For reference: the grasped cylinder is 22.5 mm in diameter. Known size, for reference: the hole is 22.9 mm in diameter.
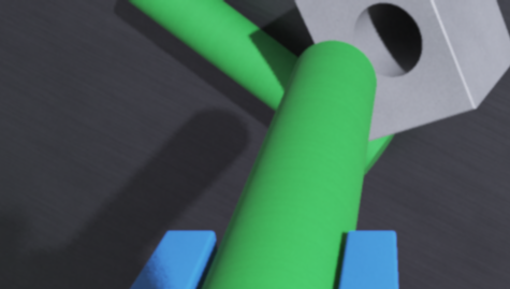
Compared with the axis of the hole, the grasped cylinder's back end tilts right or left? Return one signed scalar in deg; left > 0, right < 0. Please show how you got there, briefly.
Tip at x=335, y=81
50 mm back along its center line: x=311, y=166
If it were straight, that would be at x=236, y=157
The difference has a component of 69.7 px right
At about 4.17 px/mm, that's 69.7 / 4.17 = 16.7 mm
Its back end leans asin(16.7 / 50) = 20° that way, so its tip points left
Answer: -20
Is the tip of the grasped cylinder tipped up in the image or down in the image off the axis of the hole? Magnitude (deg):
1° up
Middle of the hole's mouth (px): x=387, y=40
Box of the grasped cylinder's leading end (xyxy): [293, 40, 376, 120]
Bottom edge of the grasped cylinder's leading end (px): x=337, y=120
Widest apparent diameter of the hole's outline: 77 px
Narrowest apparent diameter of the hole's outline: 66 px
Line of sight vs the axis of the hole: 28°
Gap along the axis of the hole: 37.7 mm
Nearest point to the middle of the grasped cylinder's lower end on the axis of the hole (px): x=335, y=81
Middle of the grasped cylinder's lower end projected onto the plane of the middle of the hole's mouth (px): x=387, y=41
